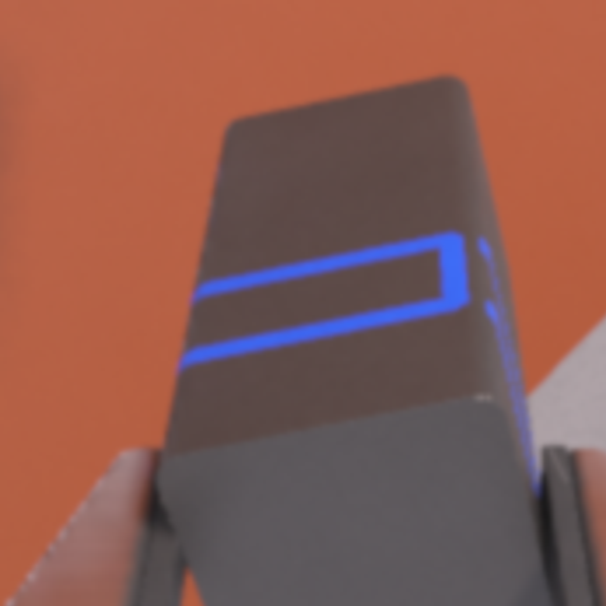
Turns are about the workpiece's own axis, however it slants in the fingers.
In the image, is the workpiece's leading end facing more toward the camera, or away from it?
away
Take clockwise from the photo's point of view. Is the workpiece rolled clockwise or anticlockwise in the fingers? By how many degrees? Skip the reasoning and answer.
anticlockwise, 13.8 degrees
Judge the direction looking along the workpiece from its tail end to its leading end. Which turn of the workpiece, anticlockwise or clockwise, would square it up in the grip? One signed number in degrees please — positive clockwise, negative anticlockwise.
13.8
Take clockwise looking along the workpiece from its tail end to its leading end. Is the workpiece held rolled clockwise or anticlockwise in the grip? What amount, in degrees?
anticlockwise, 13.8 degrees
